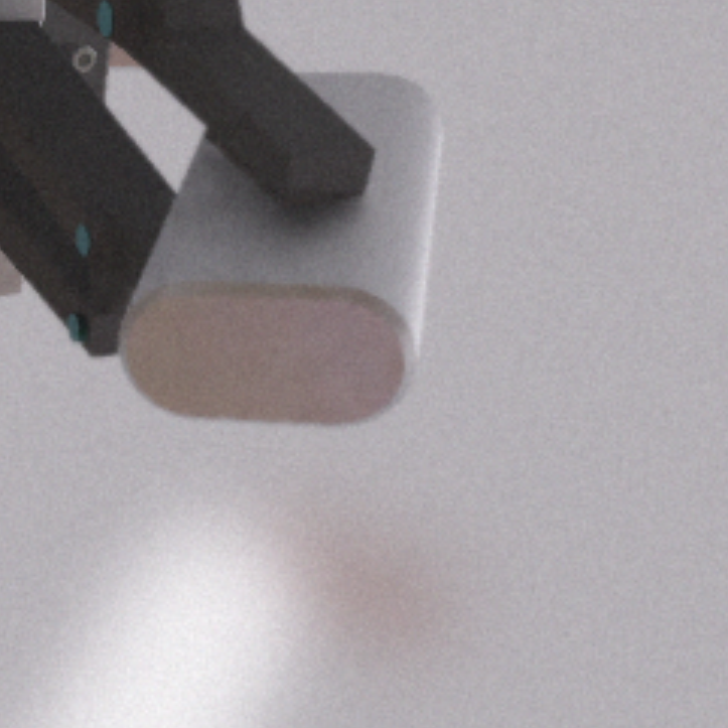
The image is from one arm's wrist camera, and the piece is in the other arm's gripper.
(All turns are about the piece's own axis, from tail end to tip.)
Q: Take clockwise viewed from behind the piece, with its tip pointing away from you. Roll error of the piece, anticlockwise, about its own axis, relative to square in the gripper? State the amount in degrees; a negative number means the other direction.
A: -10
